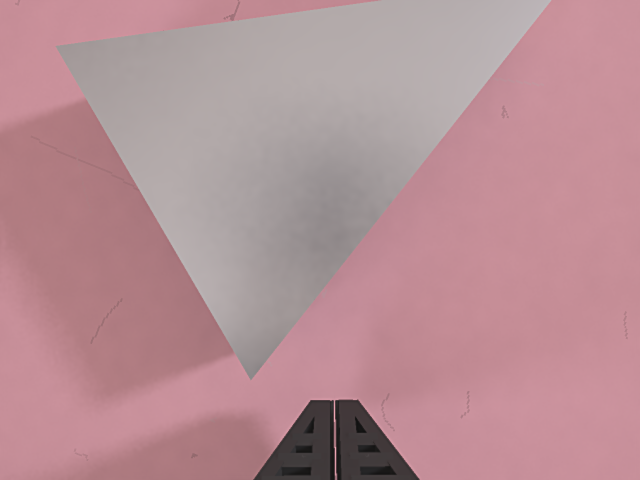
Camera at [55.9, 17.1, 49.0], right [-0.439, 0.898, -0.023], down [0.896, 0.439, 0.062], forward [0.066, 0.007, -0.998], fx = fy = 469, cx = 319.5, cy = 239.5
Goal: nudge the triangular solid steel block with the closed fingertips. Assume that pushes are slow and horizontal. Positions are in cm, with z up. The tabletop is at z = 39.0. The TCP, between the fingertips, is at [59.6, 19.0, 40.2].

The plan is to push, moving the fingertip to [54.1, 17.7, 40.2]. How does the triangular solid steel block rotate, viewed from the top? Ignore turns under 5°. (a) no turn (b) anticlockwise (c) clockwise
b

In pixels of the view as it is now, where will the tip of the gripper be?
[402, 138]
